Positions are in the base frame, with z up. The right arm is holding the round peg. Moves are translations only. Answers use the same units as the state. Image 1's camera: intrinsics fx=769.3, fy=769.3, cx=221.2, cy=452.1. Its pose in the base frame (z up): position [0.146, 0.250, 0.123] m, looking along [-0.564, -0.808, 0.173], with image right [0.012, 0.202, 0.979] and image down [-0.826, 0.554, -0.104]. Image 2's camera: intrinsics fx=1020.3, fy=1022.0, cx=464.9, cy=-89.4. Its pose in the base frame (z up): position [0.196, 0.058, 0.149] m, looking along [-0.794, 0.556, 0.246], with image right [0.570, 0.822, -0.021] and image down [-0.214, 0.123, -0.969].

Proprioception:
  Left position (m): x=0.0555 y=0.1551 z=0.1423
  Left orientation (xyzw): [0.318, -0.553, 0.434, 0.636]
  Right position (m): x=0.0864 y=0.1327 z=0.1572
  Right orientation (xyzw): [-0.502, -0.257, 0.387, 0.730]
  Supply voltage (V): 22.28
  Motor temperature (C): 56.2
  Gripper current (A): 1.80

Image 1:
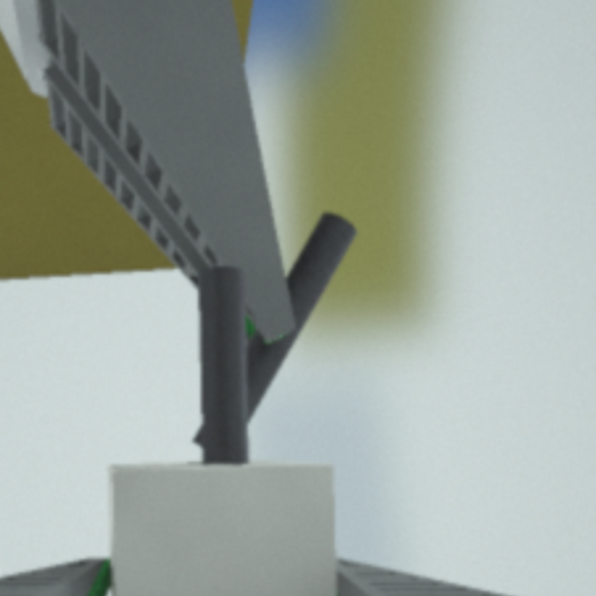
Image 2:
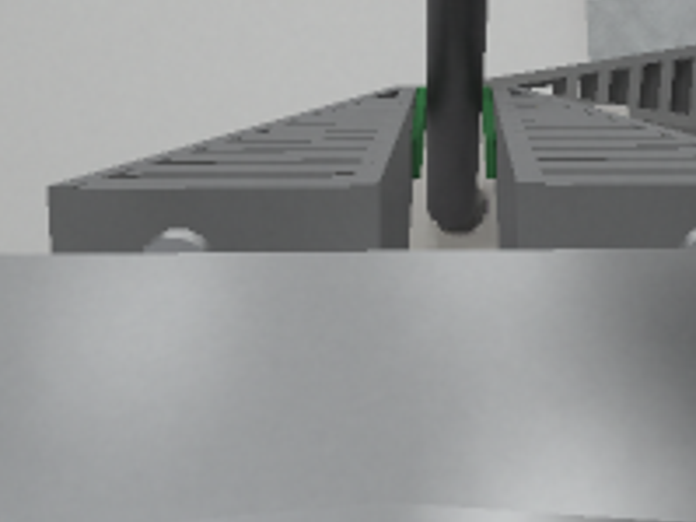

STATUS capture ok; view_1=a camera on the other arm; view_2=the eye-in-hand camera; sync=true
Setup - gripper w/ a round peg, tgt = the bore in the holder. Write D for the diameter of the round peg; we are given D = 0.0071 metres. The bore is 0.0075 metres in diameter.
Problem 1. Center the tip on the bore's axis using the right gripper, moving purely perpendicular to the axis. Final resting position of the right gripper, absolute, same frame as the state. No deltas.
x=0.0871 y=0.1338 z=0.1572
